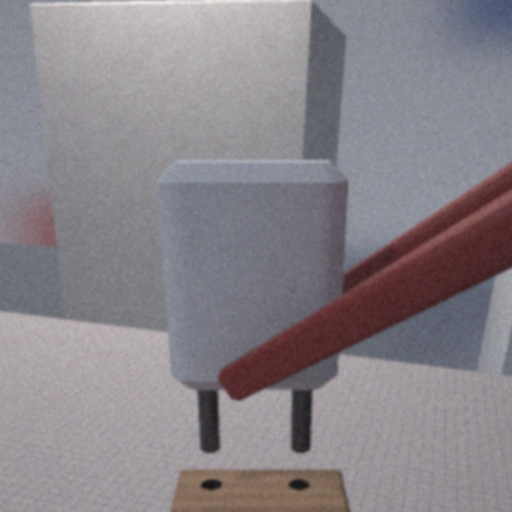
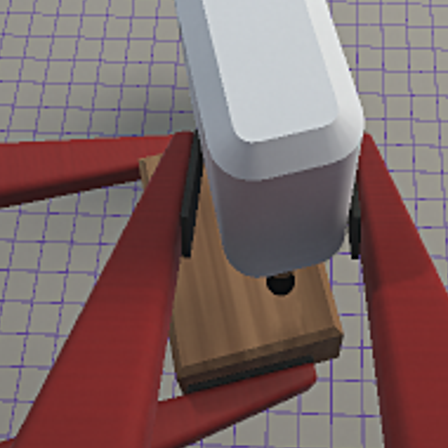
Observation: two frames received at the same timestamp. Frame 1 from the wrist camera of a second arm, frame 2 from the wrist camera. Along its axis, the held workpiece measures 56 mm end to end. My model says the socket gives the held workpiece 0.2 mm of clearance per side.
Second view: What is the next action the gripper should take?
It's lined up and straight, so push it straight in.
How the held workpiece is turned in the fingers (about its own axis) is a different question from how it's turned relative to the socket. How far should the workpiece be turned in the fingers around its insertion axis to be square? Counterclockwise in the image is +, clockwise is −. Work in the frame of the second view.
-14°
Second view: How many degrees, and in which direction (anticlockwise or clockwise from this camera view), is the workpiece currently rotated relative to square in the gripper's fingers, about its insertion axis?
14°, anticlockwise
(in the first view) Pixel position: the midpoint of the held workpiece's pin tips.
(255, 449)
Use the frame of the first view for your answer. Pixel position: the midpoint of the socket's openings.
(255, 484)
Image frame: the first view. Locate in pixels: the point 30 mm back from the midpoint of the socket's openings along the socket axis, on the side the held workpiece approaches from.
(254, 354)
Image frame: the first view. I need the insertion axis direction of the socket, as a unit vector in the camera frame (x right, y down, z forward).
[0.00, 0.91, 0.41]
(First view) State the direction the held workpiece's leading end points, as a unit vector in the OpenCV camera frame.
[0.00, 0.91, 0.41]
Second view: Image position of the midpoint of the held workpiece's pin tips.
(266, 207)
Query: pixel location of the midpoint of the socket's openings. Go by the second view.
(266, 224)
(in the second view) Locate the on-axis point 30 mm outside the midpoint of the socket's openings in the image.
(264, 153)
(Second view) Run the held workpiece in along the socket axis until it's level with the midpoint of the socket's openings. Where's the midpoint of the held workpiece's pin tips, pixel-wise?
(267, 225)
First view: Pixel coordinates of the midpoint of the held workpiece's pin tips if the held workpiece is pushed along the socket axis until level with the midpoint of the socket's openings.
(255, 484)
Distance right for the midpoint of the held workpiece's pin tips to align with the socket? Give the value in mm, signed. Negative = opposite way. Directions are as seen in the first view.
-0.1
